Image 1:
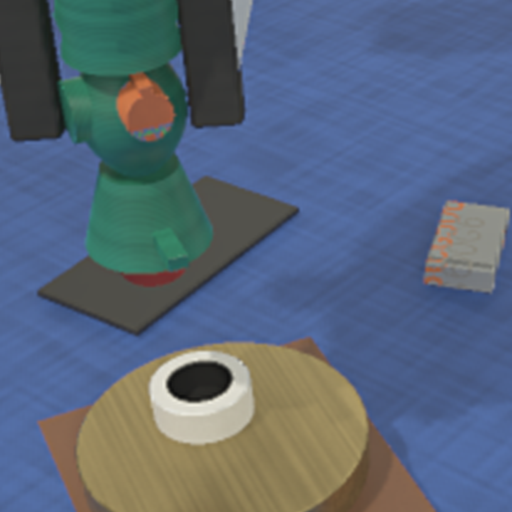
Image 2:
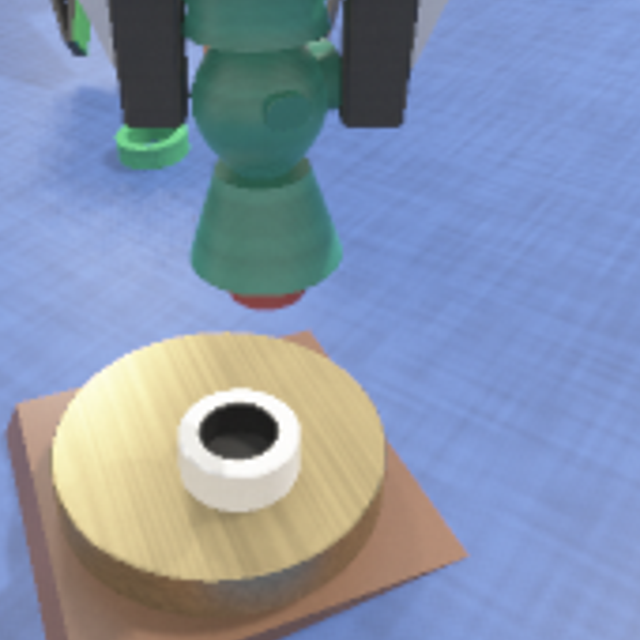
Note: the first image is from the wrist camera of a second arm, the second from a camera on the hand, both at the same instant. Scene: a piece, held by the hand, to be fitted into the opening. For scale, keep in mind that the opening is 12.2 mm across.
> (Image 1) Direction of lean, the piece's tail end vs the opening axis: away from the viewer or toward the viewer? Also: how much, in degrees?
toward, 1 degree

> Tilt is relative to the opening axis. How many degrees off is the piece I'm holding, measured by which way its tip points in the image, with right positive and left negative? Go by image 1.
-2°

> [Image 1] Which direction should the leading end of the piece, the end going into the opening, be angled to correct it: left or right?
right
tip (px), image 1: (153, 267)
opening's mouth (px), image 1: (199, 381)
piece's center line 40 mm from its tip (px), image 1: (122, 46)
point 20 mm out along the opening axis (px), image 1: (184, 293)
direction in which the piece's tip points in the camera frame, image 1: [0.04, 0.69, 0.72]
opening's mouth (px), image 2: (238, 429)
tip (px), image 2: (267, 287)
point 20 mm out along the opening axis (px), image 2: (237, 327)
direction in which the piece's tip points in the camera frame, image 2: [0.04, 0.90, 0.44]
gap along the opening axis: 26.4 mm
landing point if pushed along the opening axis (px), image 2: (267, 424)
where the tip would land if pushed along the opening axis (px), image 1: (175, 386)
